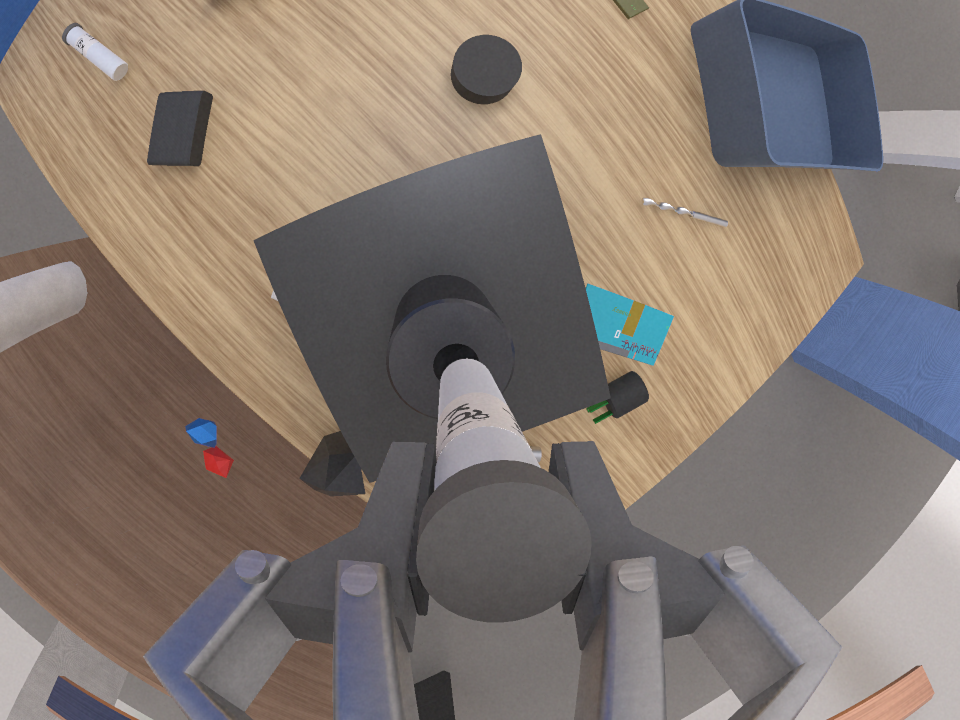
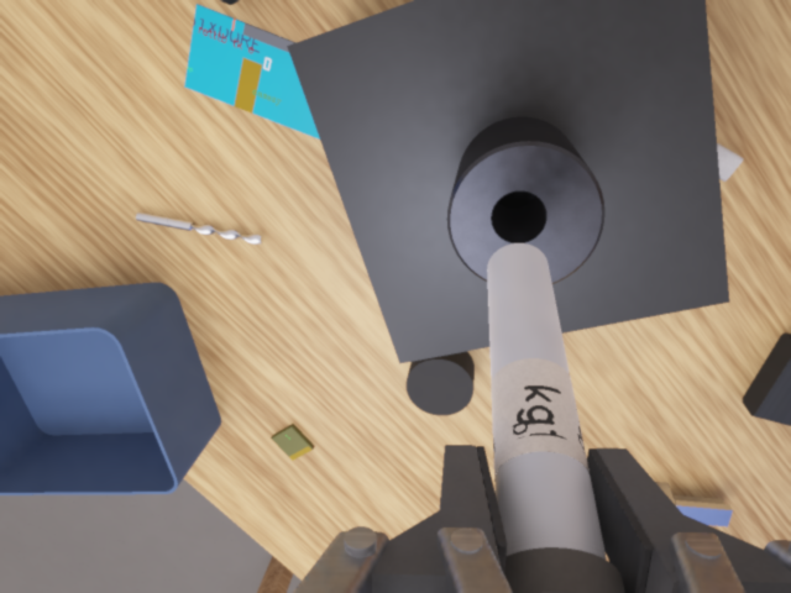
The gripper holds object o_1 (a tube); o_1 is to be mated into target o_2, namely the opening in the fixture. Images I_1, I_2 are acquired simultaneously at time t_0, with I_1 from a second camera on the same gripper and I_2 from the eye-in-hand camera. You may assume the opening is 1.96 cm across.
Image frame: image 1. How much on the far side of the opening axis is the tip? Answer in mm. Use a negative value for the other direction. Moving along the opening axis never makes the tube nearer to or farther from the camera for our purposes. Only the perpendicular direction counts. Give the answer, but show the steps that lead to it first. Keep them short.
Image 1: tip at (466, 384), opening at (456, 365)
Image 2: tip at (517, 267), opening at (518, 217)
Let g be the gap along the axis, d the offset away from image 1's camera, and s the offset to the right in image 1
s ≈ 2.2 mm
In image 1 it looks 7.0 mm out along the axis: 0.37 g + 0.93 d - 0.02 s = 7.0
In image 2 it looks 14.7 mm out along the axis: 0.3 g - 0.95 d - 0.04 s = 14.7
Solving: g = 32.4 mm, d = -5.3 mm
Answer: -5.3
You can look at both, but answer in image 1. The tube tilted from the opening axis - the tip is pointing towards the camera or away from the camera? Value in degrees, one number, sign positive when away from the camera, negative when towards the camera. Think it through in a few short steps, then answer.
If it were straight, the tube would be seen about 24° from end-on
It's seen about 13° from end-on
Its tail end leans 24 - 13 = 11° towards the camera, so its tip points away from the camera
Answer: 11
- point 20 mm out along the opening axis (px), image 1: (460, 384)
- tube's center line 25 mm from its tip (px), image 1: (470, 402)
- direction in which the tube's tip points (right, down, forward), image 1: [-0.08, -0.15, 0.99]
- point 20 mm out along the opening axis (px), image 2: (521, 236)
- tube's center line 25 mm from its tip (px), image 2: (523, 318)
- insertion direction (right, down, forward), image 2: [0.14, -0.43, 0.89]
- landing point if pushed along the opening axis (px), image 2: (513, 232)
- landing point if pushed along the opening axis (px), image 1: (458, 353)
